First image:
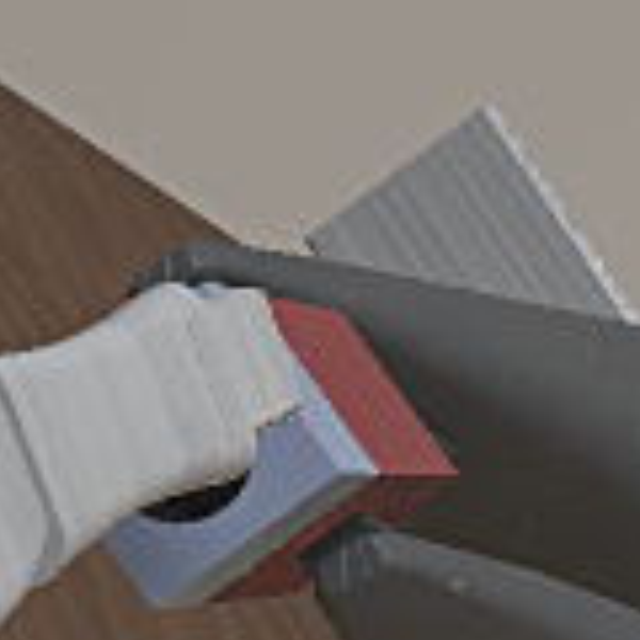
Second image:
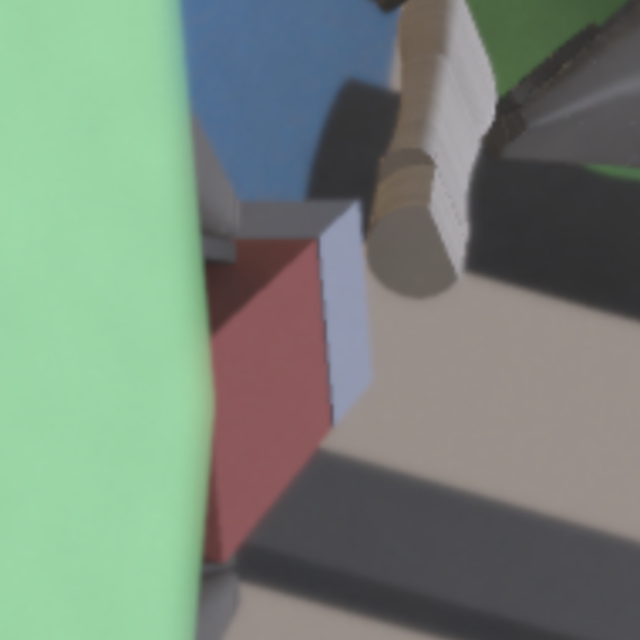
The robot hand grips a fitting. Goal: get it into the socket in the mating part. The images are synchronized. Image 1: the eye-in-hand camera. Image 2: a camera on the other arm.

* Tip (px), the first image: [248, 358]
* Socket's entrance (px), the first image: [178, 446]
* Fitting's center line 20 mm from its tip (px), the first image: [109, 421]
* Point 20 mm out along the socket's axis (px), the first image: [68, 440]
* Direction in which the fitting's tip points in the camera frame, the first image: [0.12, -0.19, 0.98]
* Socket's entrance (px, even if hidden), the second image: [272, 291]
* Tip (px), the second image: [417, 252]
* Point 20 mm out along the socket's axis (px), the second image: [349, 217]
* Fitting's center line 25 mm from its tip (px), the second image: [435, 142]
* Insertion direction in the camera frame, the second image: [0.00, 0.30, -0.96]
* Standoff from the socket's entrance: 10 mm
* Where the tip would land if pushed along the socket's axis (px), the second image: [384, 289]
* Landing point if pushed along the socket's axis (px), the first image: [292, 364]
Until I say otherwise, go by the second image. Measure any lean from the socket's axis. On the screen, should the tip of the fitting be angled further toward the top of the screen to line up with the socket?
Yes
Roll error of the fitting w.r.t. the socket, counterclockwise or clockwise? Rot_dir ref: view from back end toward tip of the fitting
Clockwise
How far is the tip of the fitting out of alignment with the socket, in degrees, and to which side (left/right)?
9 degrees, right
